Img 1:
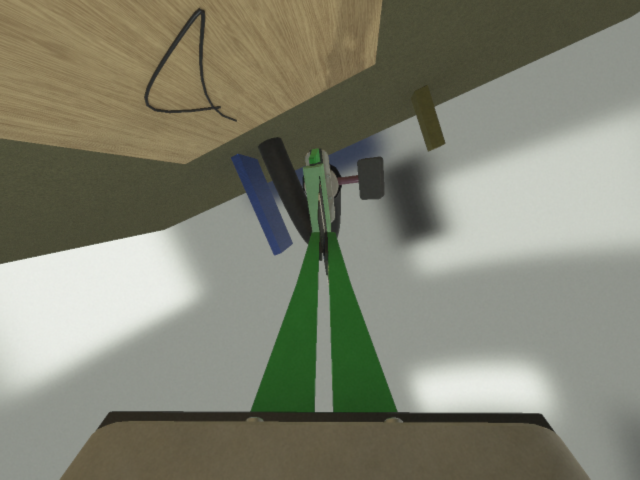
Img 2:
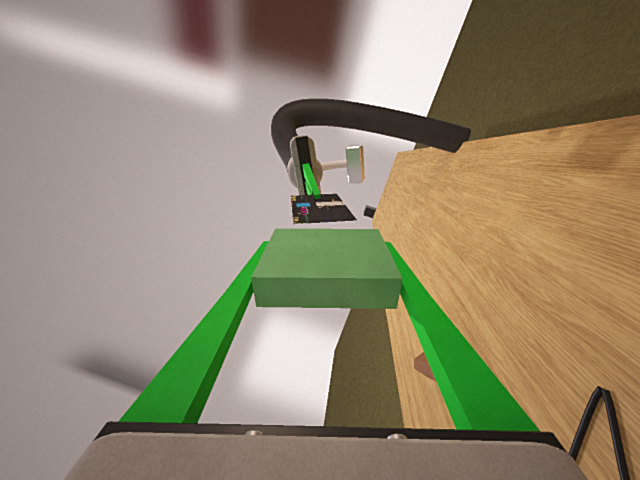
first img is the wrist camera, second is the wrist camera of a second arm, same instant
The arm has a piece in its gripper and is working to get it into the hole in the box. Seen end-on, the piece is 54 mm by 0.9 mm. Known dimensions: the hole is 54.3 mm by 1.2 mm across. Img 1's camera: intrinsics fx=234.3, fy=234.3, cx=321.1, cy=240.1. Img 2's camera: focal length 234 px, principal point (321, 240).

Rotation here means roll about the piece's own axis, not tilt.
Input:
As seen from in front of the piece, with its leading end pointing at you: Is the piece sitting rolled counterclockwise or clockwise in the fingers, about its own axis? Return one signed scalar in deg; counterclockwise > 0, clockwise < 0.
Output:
-7.4
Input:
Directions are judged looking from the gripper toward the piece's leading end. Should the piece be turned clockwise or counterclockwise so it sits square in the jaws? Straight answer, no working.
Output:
clockwise
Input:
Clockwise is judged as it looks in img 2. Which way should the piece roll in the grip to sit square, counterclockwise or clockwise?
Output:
counterclockwise
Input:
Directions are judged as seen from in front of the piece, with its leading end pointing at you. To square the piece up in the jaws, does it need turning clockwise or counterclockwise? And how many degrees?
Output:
7.4° counterclockwise
